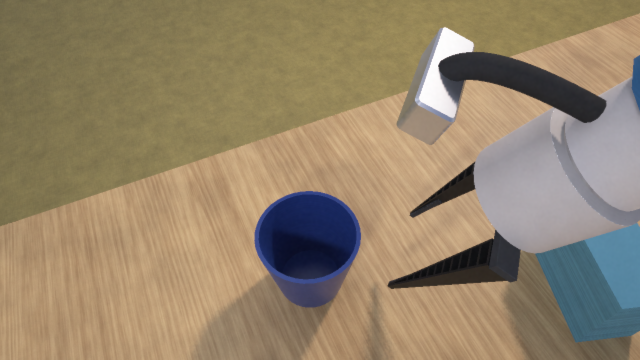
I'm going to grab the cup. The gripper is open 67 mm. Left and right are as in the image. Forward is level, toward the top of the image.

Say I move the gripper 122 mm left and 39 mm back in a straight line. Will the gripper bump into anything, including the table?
Yes
